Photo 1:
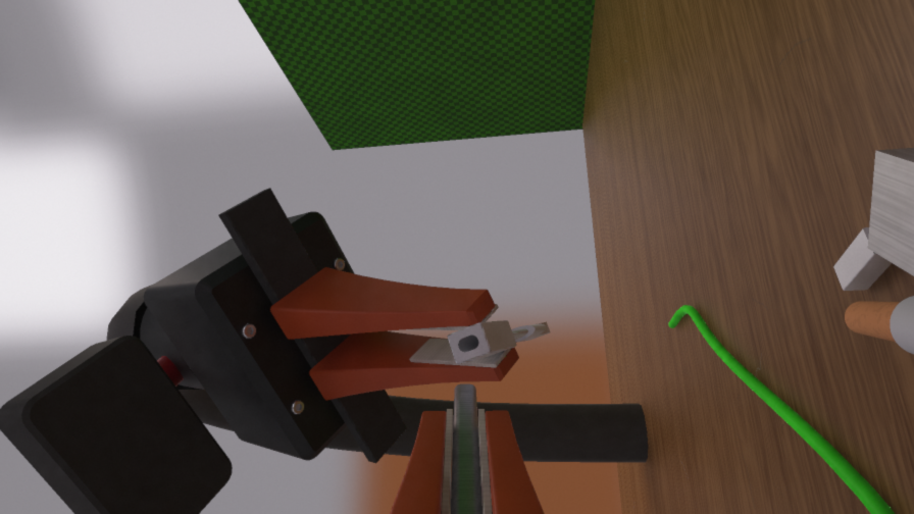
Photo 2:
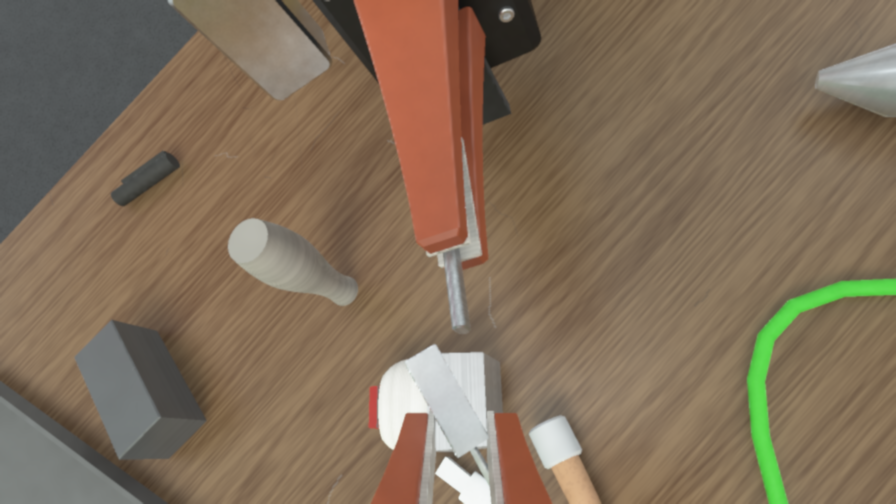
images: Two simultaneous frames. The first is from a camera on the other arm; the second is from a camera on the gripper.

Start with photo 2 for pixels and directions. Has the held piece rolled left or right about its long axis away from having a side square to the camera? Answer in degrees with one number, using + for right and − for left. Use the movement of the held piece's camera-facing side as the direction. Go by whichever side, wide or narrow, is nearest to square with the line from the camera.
3
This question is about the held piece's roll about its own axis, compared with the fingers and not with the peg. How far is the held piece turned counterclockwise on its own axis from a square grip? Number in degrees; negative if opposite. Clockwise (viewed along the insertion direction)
-5
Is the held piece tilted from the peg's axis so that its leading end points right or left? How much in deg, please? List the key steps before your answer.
Leading end at [419, 354]
20 mm back along its center line: [466, 436]
If it were straight, that would be at [428, 449]
The difference has a component of 39.0 px right
At about 4.81 px/mm, that's 39.0 / 4.81 = 8.1 mm
Its rear end leans asin(8.1 / 20) = 24° that way, so its leading end points left
So: 24° left
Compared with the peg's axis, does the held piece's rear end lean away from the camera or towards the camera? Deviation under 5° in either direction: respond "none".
away
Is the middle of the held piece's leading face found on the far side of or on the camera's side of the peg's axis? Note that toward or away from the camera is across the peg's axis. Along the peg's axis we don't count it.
far side
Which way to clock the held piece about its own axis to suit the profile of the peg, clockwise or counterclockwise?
counterclockwise
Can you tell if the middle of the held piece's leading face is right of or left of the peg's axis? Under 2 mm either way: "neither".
left
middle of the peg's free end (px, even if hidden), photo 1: [465, 389]
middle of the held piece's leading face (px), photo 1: [468, 343]
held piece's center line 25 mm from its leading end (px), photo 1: [500, 337]
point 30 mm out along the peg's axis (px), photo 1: [464, 343]
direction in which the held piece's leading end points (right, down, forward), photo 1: [-0.38, -0.08, -0.92]
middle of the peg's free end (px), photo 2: [461, 330]
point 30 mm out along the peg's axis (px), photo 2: [481, 479]
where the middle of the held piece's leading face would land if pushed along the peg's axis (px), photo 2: [418, 343]
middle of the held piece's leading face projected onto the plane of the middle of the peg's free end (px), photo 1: [468, 347]
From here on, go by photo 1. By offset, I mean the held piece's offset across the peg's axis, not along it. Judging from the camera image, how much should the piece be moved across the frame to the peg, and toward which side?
0.9 mm toward the left
